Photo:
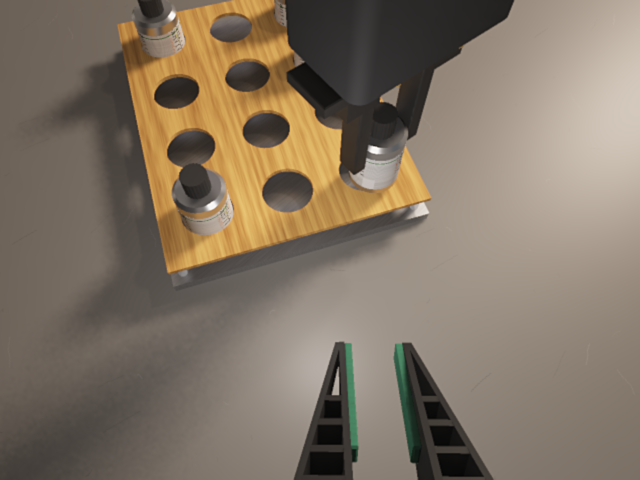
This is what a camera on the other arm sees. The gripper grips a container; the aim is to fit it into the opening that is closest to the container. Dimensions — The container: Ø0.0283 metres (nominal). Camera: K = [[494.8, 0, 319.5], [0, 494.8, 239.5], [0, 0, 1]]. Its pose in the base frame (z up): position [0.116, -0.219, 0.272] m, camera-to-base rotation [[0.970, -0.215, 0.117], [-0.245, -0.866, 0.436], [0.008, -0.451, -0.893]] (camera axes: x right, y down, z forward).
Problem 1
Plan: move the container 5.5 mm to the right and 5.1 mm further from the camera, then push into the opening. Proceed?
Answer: No. That move goes the wrong way. Move the container 5.5 mm to the left and 5.1 mm further from the camera. Then push it straight in.
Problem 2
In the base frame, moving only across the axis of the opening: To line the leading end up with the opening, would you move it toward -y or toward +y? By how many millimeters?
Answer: +y, 6.9 mm
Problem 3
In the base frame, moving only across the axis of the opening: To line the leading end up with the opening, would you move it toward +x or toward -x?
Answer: -x
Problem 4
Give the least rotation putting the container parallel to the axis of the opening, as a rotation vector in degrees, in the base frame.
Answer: [0, 0, 0]
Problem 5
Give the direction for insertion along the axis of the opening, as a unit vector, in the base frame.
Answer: [0.00, 0.00, -1.00]
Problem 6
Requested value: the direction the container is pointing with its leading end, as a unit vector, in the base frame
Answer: [0.00, 0.00, -1.00]
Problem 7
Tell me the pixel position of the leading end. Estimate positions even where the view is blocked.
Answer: (372, 174)
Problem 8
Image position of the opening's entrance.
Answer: (363, 169)
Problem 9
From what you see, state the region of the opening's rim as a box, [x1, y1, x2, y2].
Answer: [338, 149, 389, 190]
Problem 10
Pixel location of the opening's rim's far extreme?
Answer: (367, 149)
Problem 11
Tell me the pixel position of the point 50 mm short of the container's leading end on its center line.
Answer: (383, 116)
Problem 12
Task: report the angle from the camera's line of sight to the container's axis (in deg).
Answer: 35°
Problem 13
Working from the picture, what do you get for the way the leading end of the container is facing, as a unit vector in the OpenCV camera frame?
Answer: [-0.01, 0.45, 0.89]
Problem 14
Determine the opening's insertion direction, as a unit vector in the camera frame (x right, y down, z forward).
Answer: [-0.01, 0.45, 0.89]
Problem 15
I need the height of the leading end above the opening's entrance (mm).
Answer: 3.7 mm
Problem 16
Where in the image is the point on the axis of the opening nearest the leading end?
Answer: (364, 165)
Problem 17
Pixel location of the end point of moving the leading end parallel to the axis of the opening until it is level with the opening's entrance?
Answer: (371, 177)
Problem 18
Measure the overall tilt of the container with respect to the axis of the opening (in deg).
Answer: 0°
